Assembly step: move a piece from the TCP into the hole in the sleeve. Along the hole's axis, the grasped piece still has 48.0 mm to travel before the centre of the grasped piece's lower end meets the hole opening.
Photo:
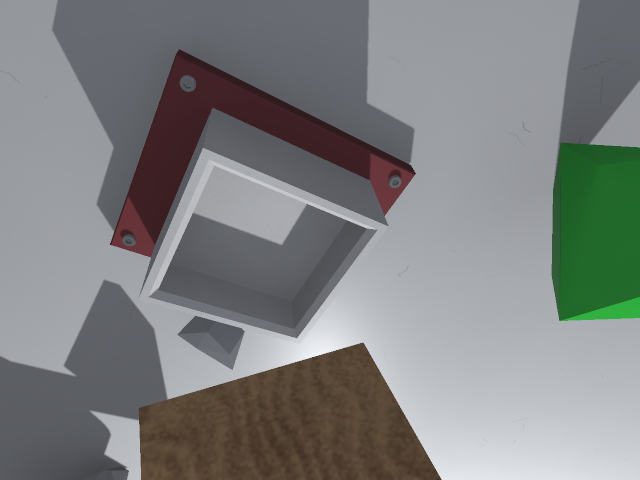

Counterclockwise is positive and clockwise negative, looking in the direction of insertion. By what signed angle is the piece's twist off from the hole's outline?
+29°
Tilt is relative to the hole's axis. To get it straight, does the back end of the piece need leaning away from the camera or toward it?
Away from the camera
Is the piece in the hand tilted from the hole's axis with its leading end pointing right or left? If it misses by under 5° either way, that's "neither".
Left
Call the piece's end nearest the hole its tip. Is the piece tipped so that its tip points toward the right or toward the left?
Its tip points toward the left.
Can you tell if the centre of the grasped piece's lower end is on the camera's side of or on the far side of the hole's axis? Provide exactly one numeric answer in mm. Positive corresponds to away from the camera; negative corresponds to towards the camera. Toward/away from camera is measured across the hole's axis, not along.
9.7
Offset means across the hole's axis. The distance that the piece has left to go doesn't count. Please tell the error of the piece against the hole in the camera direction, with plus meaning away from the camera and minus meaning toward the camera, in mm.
+9.7 mm
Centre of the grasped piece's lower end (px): (266,433)
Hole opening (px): (260,264)
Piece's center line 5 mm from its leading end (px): (272,454)
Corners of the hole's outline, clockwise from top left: (213,169), (368,232), (294,333), (156,294)
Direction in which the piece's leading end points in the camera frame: [-0.34, -0.56, 0.75]
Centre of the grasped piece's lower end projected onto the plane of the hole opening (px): (264,287)
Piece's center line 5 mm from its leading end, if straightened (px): (267,455)
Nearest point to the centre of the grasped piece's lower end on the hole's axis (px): (261,409)
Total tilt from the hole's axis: 14°
